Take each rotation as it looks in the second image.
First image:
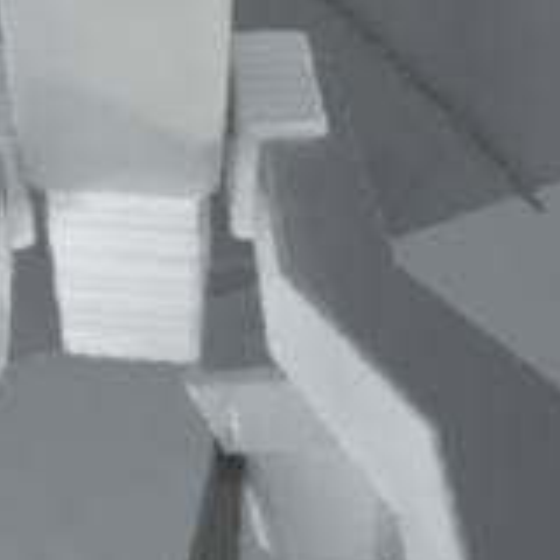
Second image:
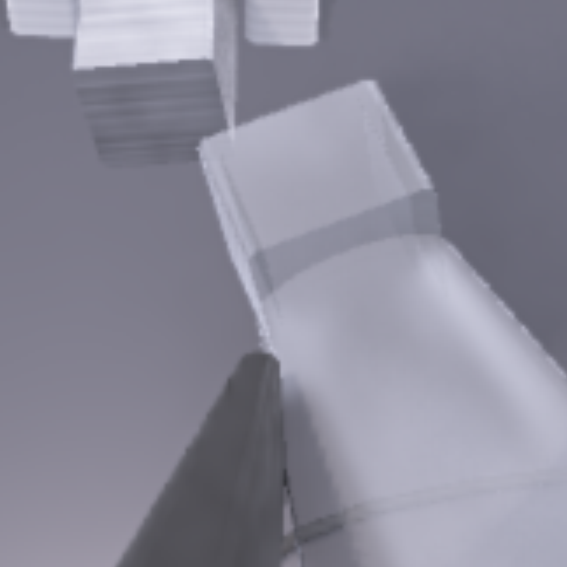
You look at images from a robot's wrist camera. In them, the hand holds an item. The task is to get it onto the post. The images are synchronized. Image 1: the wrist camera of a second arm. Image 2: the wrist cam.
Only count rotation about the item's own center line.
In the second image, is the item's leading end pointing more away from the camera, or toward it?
Away
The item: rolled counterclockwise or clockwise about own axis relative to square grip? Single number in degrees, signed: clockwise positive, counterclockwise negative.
-6.4
